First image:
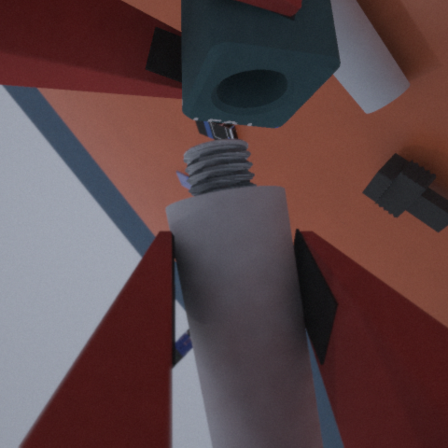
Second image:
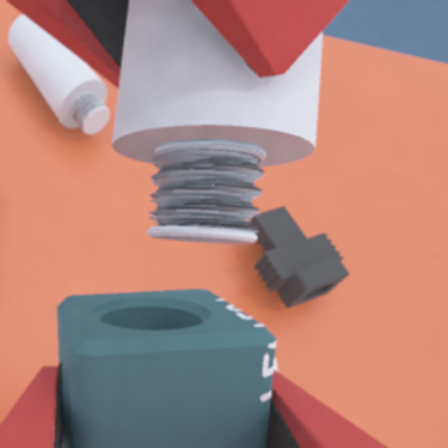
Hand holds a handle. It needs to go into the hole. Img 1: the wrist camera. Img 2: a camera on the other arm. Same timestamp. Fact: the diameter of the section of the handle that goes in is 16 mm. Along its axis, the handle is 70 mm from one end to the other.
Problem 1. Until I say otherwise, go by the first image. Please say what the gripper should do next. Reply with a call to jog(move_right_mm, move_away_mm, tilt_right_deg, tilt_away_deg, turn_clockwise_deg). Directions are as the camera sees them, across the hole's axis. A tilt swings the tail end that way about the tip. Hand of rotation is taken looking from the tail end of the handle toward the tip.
jog(9.3, -1.6, -7, -10, 0)
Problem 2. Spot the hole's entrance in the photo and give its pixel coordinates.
(252, 94)
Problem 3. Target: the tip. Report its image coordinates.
(215, 149)
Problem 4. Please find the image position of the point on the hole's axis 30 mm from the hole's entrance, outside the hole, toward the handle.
(261, 215)
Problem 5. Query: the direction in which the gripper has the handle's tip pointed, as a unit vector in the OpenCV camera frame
[-0.14, -0.97, 0.18]
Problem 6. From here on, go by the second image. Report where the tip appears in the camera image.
(200, 239)
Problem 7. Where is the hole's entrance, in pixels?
(150, 312)
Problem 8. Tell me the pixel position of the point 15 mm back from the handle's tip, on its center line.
(210, 132)
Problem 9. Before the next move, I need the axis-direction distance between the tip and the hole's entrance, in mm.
13
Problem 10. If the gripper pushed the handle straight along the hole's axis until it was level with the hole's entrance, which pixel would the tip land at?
(196, 324)
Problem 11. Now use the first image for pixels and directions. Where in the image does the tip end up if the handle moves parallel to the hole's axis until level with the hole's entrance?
(213, 101)
